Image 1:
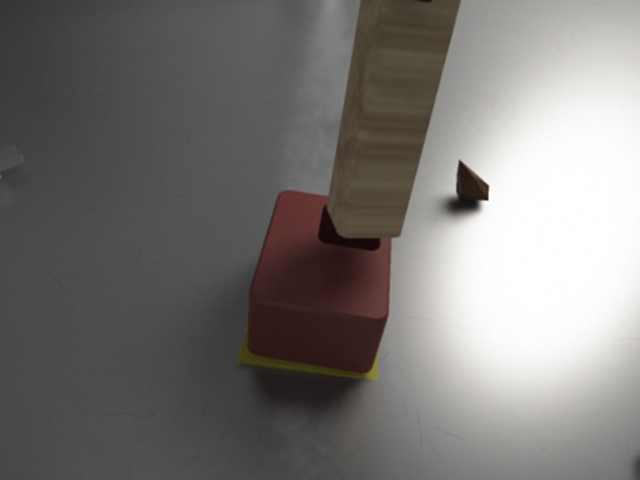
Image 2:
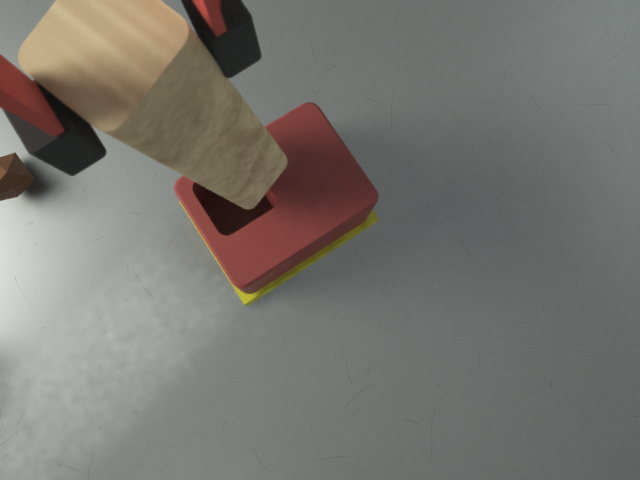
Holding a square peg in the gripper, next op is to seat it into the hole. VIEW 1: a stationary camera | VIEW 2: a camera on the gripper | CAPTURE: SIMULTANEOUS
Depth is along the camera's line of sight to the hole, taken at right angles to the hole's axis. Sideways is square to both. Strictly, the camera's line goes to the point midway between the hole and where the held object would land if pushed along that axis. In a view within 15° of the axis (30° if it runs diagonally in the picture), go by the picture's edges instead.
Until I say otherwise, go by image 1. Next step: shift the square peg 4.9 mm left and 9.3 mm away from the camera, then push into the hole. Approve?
No. Swing the square peg's tail end 10 degrees toward the camera, pivoting on its tip. Turn it 18 degrees clockwise, as seen from its tail end. Then make that move, and guide it straight in.
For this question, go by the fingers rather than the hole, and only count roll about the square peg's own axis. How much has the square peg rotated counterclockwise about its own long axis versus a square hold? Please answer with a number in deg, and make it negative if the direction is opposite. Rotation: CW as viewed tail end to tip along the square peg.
18
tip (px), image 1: (362, 220)
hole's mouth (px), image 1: (350, 226)
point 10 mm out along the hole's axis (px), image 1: (353, 210)
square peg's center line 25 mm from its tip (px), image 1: (373, 169)
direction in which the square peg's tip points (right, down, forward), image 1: [-0.14, 0.83, 0.53]
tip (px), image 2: (244, 166)
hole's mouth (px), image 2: (234, 194)
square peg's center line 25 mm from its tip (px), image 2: (228, 152)
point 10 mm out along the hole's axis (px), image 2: (231, 188)
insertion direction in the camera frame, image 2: [-0.04, 0.18, 0.98]
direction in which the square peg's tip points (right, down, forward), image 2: [0.11, 0.09, 0.99]
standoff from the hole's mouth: 12.8 mm
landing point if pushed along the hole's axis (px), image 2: (247, 175)
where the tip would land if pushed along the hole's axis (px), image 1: (358, 241)
